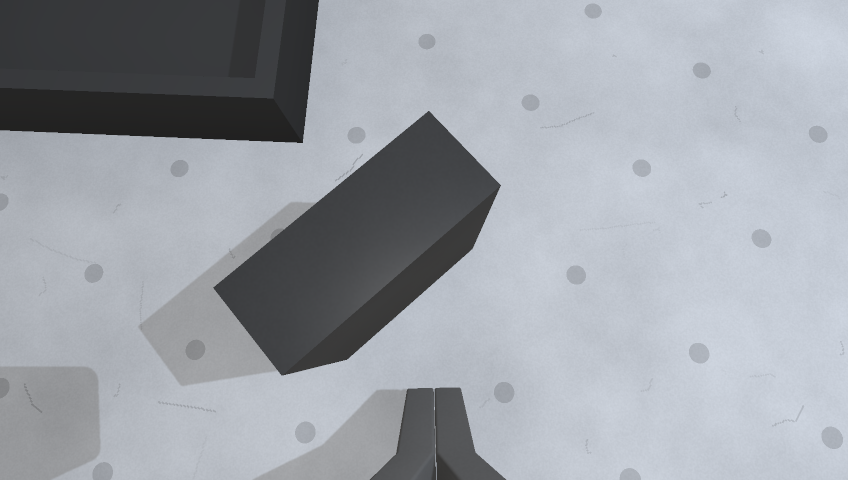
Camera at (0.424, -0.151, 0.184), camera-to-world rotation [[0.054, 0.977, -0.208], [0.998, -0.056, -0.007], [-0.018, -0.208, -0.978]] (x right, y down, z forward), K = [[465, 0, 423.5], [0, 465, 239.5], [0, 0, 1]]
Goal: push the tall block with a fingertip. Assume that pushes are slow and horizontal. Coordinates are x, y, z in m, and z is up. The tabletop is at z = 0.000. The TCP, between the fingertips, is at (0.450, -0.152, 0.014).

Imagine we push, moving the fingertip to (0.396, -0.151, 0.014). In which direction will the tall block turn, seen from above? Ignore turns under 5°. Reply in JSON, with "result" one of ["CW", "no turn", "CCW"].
{"result": "CCW"}

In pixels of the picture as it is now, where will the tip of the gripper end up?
(429, 261)

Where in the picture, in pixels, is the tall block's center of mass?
(378, 262)

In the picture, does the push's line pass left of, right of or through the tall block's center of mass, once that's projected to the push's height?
Right of it

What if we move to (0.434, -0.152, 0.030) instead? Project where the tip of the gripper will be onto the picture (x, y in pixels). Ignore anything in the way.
(431, 370)
